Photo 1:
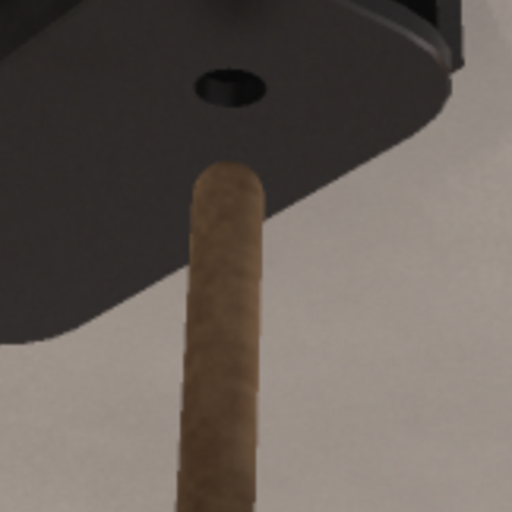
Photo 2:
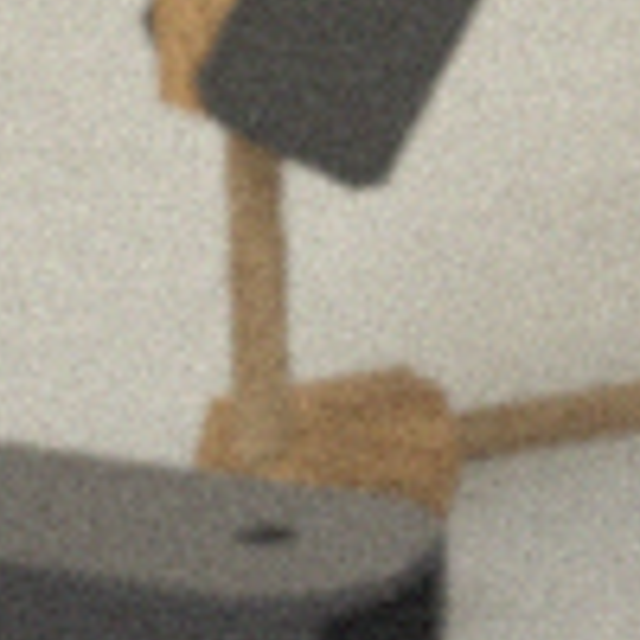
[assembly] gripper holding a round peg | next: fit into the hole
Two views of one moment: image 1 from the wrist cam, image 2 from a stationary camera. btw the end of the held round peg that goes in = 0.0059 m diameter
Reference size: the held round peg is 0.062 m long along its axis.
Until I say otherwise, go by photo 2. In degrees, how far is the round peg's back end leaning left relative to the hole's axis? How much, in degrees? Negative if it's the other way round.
0
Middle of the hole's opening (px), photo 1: x=230, y=88
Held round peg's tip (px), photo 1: x=229, y=166
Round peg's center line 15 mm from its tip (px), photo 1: x=222, y=334
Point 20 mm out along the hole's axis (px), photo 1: x=222, y=304
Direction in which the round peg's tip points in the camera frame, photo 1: [0.00, -0.78, 0.63]
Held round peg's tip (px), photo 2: x=263, y=465
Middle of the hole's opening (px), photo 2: x=265, y=536
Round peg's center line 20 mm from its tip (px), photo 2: x=257, y=271
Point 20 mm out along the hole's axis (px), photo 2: x=259, y=344
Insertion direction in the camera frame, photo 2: [0.03, 0.96, 0.27]
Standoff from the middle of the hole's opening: 7.5 mm
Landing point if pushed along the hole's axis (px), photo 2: x=265, y=536
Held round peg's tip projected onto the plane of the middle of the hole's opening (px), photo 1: x=232, y=88
